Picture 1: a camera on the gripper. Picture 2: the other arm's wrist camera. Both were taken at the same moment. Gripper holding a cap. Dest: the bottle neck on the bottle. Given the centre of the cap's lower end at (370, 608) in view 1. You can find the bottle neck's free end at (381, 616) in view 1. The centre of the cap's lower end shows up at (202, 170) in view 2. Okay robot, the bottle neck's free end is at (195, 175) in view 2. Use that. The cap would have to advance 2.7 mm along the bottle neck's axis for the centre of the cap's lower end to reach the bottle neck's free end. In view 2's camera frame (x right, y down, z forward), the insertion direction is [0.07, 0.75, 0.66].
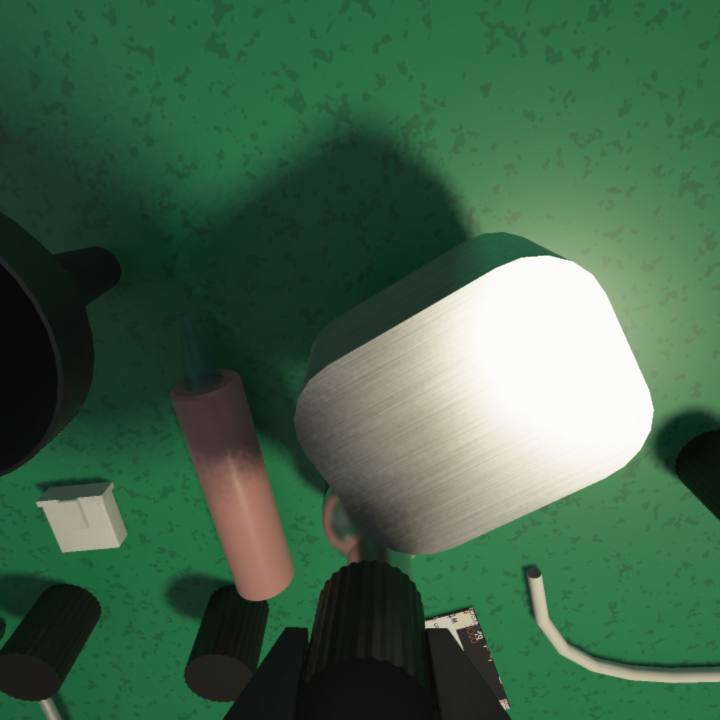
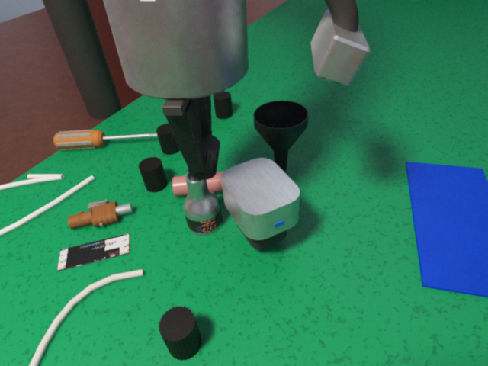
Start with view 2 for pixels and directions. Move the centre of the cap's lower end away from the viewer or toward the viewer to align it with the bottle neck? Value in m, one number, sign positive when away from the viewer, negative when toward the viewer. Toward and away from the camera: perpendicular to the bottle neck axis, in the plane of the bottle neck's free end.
-0.0006

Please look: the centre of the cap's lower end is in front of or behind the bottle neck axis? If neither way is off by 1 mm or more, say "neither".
neither

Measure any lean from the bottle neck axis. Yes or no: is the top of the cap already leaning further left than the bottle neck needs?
no

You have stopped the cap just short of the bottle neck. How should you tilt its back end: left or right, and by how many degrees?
Left, 13°

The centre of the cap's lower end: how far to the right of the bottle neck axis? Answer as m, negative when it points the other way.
0.0060

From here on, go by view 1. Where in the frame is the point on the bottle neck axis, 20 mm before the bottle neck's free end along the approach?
(384, 709)

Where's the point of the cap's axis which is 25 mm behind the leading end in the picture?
(365, 707)

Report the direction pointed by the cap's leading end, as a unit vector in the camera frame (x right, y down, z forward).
[0.05, -0.16, 0.99]

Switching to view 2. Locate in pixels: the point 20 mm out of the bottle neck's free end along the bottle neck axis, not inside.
(190, 155)

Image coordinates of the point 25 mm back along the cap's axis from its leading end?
(204, 144)

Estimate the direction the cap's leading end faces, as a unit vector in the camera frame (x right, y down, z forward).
[-0.16, 0.76, 0.63]

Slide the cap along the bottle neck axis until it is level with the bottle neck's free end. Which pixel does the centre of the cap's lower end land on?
(202, 173)

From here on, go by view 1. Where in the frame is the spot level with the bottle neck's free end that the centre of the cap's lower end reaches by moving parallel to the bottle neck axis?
(370, 598)
